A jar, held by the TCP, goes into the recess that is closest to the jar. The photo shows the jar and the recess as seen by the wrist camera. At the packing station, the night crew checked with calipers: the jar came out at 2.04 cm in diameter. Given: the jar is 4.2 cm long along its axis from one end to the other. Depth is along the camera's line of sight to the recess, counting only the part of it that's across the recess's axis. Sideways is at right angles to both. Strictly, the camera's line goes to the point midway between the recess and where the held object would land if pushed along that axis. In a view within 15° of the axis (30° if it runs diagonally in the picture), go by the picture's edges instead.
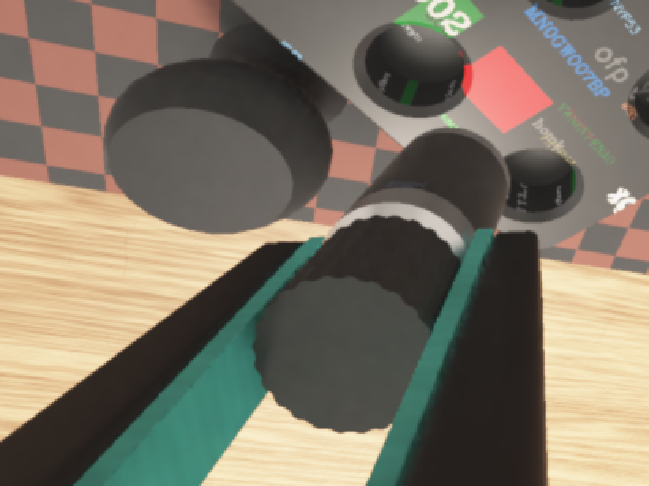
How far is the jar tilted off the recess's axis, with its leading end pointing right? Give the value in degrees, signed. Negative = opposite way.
10.7
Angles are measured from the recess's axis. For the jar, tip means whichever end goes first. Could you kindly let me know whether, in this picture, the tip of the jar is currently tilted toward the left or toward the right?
The tip is tilted toward the right.
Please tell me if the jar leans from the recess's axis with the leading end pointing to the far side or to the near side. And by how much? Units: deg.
Far side, 13.9°
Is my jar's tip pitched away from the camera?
Yes.
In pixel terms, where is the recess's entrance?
(413, 71)
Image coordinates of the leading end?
(455, 176)
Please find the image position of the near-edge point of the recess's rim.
(426, 31)
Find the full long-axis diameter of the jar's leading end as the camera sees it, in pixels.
92 px
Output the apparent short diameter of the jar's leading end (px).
83 px
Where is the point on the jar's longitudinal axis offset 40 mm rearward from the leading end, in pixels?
(353, 343)
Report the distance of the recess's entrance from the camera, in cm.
13.5 cm
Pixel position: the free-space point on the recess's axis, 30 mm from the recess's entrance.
(375, 161)
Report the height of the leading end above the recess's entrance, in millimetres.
33.0 mm
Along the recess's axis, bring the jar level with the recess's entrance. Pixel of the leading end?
(479, 76)
